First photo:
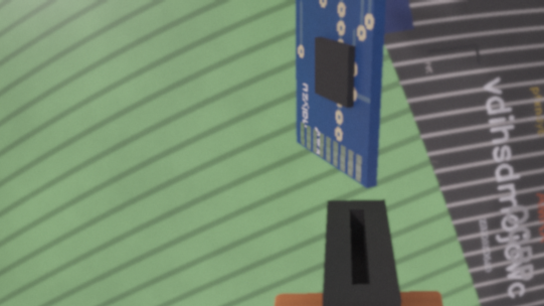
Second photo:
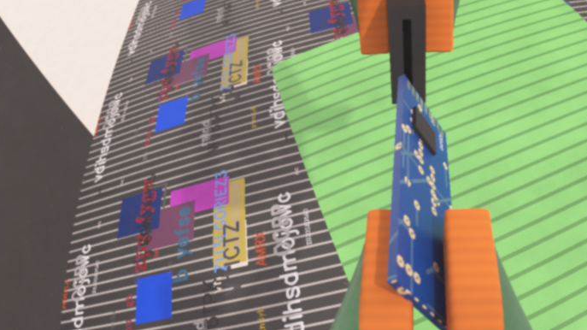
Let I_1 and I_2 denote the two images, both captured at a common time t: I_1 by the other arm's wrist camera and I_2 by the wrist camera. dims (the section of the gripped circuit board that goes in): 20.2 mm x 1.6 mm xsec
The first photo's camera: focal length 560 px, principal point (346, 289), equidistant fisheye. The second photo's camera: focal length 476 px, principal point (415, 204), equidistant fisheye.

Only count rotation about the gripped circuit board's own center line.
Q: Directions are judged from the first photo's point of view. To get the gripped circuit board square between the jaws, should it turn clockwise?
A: Yes
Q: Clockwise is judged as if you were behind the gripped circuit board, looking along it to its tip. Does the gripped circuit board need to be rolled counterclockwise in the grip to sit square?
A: No
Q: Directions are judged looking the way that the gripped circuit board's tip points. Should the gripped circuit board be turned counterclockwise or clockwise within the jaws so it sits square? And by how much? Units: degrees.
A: Clockwise, 30 deg
